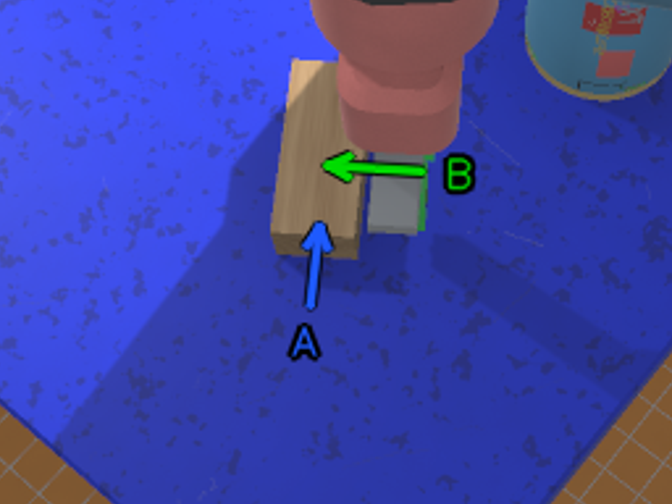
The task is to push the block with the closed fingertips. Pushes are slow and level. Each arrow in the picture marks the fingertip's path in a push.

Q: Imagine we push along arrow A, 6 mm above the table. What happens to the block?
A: It slides along with almost no turn.

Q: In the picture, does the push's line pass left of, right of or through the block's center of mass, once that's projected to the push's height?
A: Through it

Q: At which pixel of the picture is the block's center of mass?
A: [324, 158]

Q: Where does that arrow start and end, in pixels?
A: From [310, 305] to [319, 226]
